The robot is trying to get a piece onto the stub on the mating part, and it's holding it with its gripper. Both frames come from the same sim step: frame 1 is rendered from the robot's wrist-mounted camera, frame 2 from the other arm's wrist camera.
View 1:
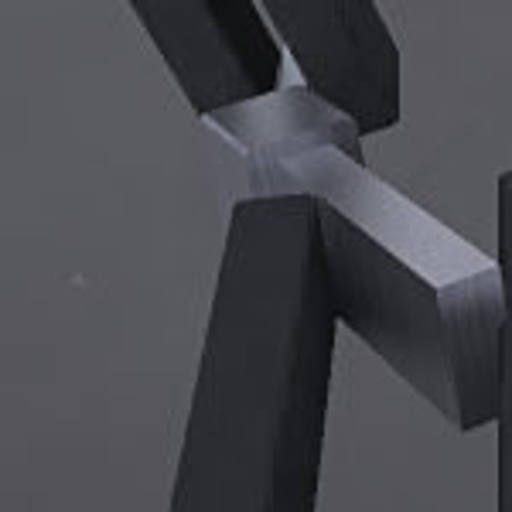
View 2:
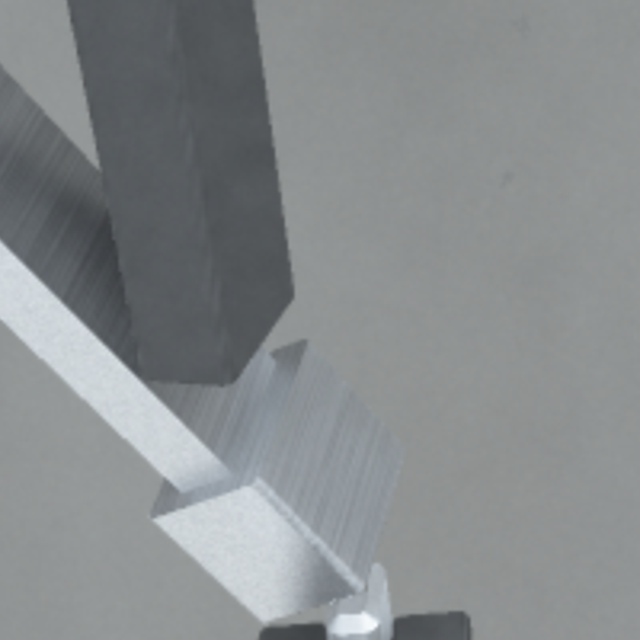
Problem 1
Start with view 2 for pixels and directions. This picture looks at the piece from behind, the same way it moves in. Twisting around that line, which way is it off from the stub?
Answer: Clockwise.
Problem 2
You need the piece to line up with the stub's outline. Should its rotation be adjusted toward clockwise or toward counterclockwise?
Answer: It should be adjusted toward counterclockwise.
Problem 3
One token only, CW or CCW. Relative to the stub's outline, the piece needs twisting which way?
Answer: CCW
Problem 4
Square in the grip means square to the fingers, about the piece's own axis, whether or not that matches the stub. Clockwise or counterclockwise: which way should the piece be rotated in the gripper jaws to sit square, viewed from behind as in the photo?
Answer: Clockwise
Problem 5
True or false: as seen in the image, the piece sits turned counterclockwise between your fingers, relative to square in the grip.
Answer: True
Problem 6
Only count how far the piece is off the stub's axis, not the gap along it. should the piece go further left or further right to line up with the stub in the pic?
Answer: further right
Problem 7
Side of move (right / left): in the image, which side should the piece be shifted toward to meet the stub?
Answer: Right
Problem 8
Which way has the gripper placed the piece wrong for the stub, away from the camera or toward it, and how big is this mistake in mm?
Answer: Toward the camera, 6.3 mm.
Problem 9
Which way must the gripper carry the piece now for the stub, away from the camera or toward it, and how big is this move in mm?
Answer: Away from the camera, 6.3 mm.
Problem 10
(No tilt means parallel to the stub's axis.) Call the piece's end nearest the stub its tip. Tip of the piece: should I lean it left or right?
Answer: Left.
